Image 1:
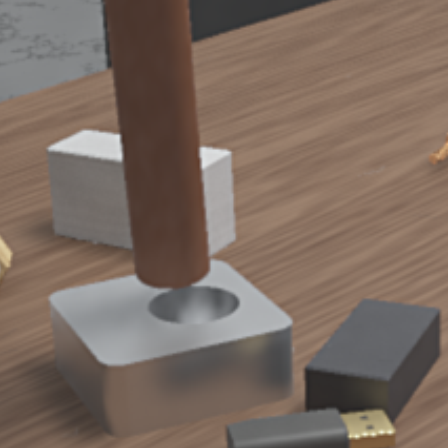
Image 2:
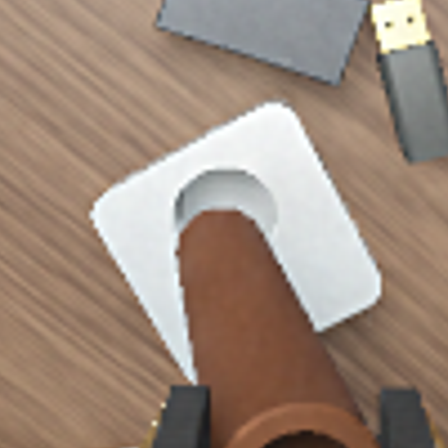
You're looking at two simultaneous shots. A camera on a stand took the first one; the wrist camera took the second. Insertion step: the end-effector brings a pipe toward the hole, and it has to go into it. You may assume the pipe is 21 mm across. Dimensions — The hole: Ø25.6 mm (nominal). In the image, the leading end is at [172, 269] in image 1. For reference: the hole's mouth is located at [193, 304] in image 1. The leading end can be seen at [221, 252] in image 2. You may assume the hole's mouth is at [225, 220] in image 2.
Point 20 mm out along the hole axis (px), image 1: [189, 237]
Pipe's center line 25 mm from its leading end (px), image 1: [164, 190]
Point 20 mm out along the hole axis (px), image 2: [218, 238]
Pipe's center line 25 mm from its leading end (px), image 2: [230, 279]
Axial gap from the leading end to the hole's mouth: 10.7 mm
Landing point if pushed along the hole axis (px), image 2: [224, 241]
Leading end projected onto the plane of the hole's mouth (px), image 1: [175, 304]

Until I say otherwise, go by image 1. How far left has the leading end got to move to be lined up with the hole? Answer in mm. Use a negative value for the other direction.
-5.2

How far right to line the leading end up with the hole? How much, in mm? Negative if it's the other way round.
5.2

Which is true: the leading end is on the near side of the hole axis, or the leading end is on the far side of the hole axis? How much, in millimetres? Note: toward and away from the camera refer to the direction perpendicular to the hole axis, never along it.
Far side, 0.9 mm

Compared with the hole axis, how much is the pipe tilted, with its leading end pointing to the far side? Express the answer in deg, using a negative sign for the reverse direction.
9

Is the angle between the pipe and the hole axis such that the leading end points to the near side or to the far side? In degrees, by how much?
Far side, 9°
